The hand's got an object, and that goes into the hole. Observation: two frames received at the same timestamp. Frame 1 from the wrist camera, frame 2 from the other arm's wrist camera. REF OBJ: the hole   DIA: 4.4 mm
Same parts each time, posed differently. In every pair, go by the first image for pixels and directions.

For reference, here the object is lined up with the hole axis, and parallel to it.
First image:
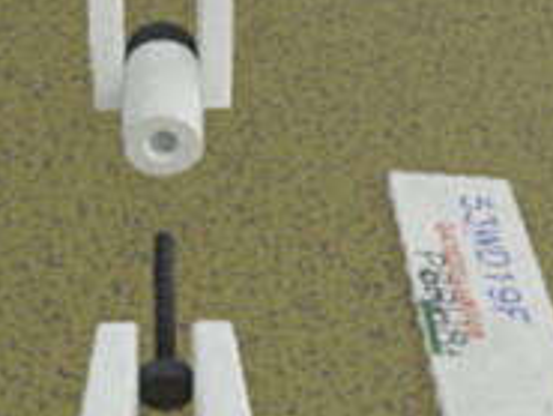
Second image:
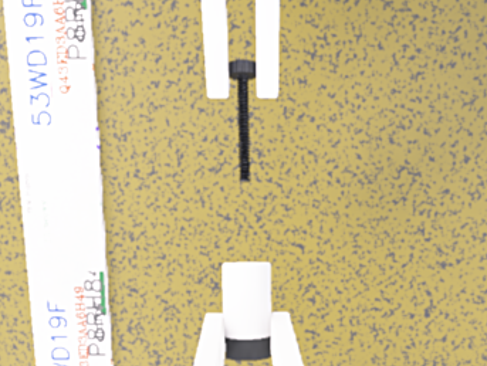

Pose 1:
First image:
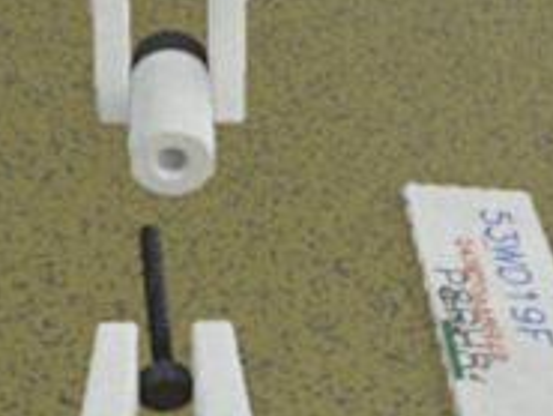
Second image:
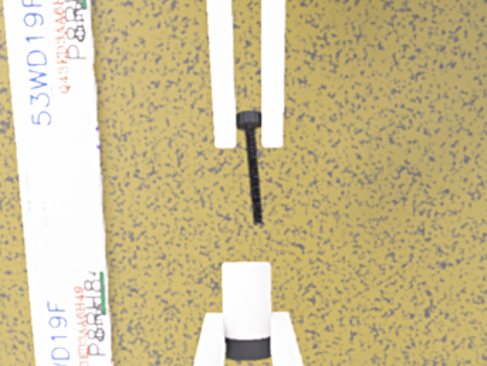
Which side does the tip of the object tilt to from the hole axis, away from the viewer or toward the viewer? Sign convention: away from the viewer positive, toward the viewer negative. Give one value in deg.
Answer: -4

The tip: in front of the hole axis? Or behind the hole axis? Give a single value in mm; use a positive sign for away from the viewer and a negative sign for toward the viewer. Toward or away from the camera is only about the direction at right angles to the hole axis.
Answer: 3.7

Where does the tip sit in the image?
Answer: (149,230)

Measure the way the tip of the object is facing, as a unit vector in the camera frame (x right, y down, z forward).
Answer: [-0.11, -0.77, 0.62]

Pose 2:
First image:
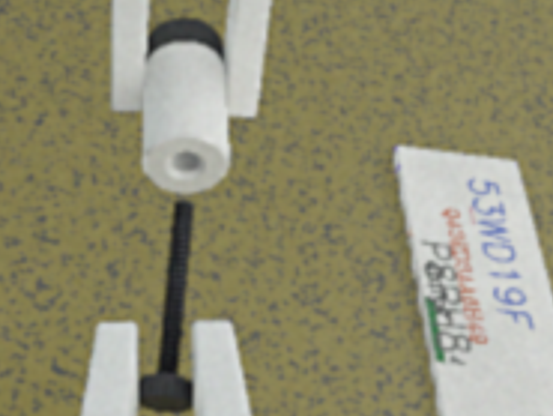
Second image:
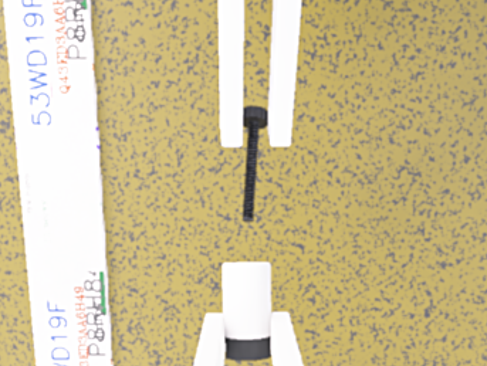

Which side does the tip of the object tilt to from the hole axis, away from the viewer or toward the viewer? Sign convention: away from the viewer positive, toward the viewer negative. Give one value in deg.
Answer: -13

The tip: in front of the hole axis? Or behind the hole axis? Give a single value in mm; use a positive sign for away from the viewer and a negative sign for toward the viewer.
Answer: -3.8

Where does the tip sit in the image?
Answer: (184,204)

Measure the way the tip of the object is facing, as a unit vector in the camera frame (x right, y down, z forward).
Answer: [0.08, -0.92, 0.37]

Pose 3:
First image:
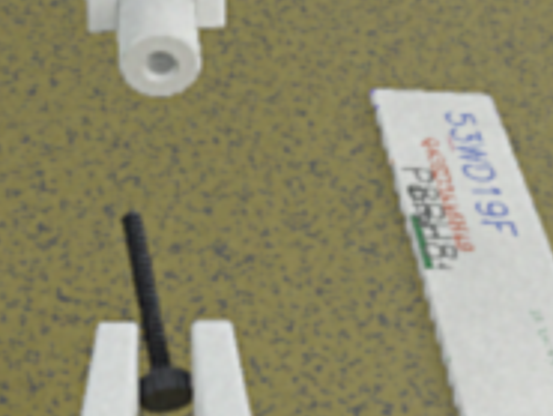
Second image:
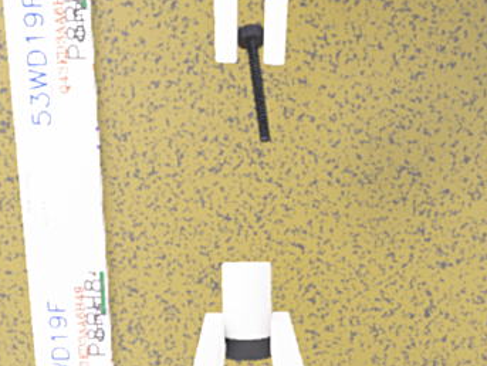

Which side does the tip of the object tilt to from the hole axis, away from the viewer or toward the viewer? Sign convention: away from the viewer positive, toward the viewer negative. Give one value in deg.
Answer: -10

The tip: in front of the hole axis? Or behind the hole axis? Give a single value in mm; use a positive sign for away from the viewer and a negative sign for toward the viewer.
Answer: 1.0

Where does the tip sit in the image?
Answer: (131,216)

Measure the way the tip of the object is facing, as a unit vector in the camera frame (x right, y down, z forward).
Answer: [-0.19, -0.85, 0.49]
